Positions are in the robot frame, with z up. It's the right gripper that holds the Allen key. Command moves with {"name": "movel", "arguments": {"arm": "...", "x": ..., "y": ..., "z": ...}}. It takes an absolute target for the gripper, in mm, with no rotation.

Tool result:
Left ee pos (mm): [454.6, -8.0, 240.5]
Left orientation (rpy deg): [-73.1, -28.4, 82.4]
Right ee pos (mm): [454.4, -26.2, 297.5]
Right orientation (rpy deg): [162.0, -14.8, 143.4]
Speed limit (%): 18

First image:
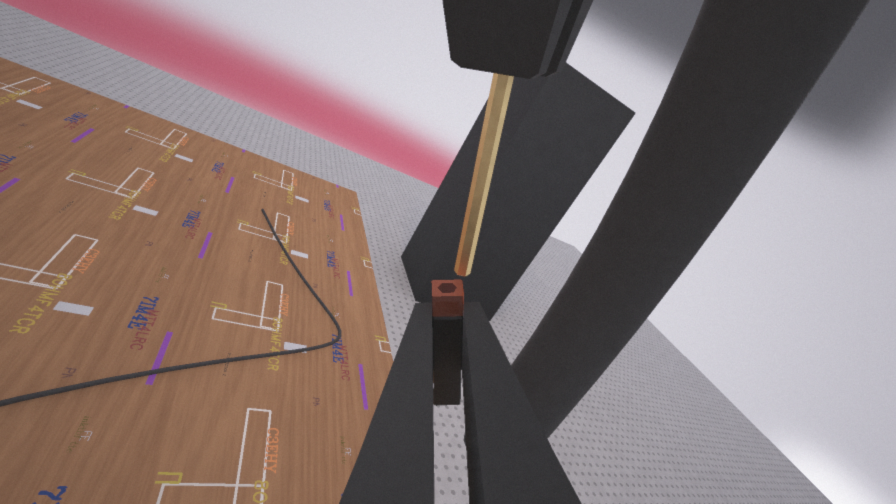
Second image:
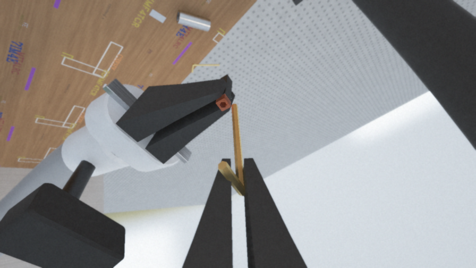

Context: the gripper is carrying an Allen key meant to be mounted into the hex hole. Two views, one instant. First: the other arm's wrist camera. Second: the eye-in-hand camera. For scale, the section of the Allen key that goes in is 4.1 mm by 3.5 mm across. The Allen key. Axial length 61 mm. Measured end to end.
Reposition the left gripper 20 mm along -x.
{"name": "movel", "arguments": {"arm": "left", "x": 434.6, "y": -8.0, "z": 240.5}}
